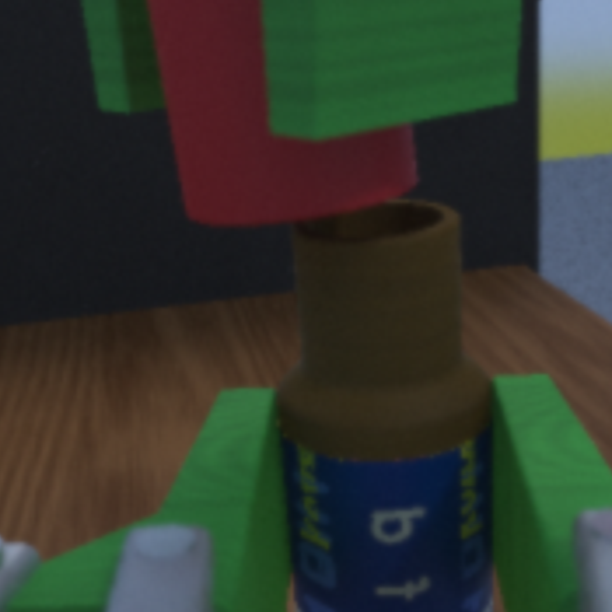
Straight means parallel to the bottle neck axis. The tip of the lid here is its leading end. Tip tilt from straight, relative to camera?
3° toward the camera.
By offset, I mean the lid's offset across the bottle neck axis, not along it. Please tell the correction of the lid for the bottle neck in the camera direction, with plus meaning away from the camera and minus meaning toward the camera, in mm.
+5.1 mm
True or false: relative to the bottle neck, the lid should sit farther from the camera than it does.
True
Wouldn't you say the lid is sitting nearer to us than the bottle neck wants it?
Yes
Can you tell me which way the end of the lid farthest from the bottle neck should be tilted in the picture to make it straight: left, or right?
Right
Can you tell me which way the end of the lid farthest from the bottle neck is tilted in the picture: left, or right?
Left
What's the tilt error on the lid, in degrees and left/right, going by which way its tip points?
4° right
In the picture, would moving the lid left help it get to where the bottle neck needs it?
No
